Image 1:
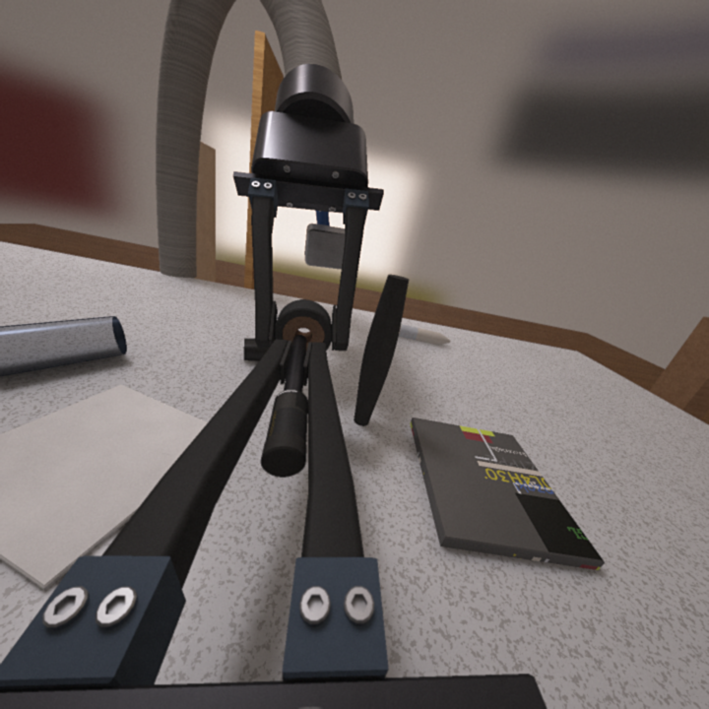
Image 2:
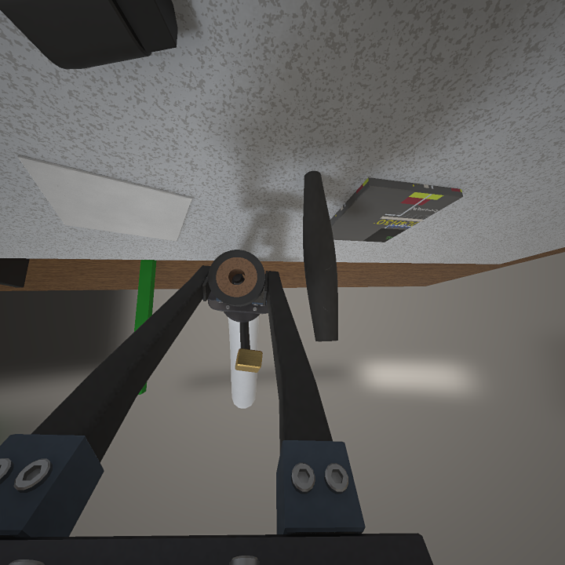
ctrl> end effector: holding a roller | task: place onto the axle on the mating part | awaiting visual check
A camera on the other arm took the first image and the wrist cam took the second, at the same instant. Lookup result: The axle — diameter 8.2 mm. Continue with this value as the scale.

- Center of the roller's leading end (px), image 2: (239, 281)
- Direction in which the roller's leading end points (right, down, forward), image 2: [-0.09, 0.17, 0.98]
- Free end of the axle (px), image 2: (236, 277)
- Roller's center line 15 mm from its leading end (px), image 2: (237, 277)
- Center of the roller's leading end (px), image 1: (303, 336)
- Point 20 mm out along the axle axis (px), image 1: (301, 326)
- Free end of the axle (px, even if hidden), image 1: (300, 339)
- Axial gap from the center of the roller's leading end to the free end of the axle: 0.2 mm
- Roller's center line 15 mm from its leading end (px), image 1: (304, 325)
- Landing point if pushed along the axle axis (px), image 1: (303, 336)
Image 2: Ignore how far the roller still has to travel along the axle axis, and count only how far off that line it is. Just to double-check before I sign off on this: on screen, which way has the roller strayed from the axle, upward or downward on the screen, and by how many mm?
Downward, 2.7 mm
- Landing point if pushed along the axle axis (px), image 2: (239, 281)
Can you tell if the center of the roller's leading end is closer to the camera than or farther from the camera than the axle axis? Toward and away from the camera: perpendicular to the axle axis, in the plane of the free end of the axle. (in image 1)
Closer
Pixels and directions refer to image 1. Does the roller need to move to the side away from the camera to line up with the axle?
Yes
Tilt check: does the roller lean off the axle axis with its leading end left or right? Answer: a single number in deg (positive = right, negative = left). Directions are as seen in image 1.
0
